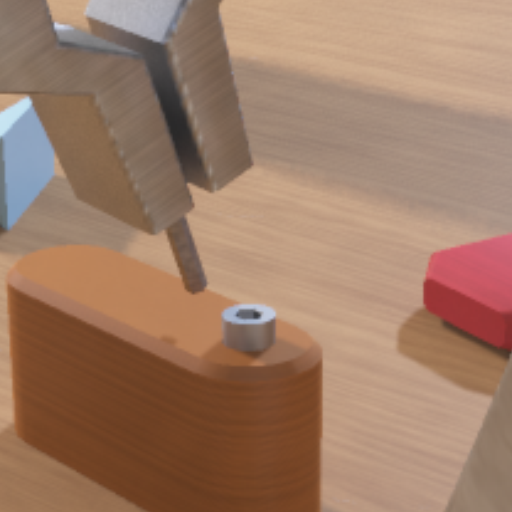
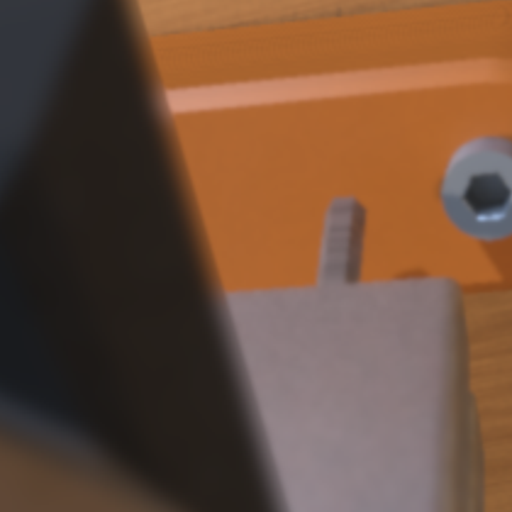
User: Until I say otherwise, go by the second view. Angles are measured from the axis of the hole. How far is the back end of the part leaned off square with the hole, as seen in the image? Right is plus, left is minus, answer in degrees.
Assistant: 10.4°
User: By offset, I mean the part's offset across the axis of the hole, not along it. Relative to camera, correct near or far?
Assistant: Near
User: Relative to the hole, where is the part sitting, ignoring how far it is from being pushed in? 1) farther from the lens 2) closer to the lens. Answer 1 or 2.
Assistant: 1
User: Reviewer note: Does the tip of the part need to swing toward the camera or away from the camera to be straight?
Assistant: The tip needs to swing 17.9° away from the camera.
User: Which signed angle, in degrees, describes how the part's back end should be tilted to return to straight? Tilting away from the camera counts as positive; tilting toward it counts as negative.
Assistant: -17.9°
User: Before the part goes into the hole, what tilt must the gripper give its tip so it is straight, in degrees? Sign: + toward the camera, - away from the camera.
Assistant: -17.9°
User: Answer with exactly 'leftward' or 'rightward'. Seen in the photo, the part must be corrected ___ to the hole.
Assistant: rightward
